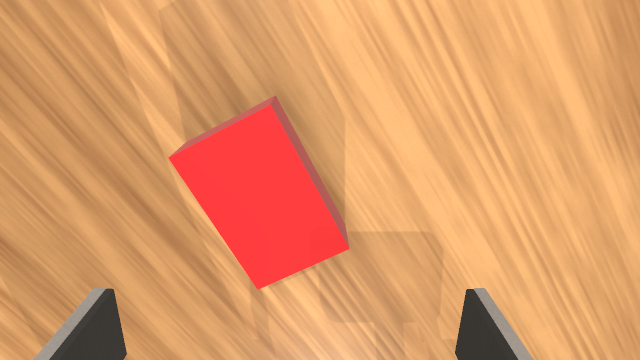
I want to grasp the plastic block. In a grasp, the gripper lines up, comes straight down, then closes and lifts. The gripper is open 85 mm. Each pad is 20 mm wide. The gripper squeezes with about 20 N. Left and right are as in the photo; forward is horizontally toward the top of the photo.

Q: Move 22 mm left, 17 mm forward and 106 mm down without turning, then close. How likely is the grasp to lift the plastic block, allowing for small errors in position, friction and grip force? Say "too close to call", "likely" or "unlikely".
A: likely

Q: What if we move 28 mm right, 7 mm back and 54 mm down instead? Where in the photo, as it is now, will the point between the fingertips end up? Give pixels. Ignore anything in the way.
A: (369, 238)

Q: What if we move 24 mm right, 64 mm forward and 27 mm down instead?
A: (382, 47)

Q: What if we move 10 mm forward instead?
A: (291, 288)

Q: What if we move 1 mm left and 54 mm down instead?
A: (296, 223)

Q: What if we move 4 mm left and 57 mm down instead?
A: (287, 219)

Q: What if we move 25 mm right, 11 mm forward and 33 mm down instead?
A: (375, 221)
